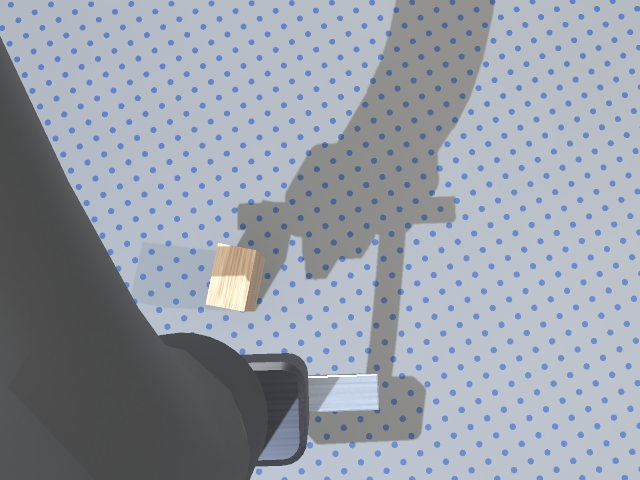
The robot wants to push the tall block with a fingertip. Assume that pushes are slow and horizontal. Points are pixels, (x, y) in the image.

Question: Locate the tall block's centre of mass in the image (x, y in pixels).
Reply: (237, 279)
